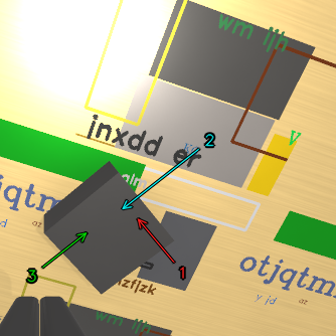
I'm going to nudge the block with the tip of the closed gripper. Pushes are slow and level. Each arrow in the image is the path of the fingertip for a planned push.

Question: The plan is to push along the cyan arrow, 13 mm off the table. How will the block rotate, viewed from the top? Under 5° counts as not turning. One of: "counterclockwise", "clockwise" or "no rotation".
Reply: no rotation
